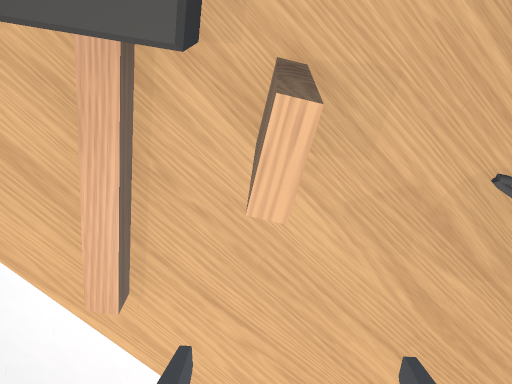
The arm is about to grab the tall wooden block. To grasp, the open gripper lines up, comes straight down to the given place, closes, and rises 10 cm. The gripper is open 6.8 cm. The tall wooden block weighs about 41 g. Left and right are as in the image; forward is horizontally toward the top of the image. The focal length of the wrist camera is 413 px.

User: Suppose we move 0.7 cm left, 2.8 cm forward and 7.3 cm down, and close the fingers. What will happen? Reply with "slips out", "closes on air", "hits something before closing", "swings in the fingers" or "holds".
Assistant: holds

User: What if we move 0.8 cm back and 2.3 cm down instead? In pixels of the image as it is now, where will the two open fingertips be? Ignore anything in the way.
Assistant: (204, 324) and (381, 333)

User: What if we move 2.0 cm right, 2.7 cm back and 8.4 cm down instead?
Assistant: (262, 270) and (389, 275)
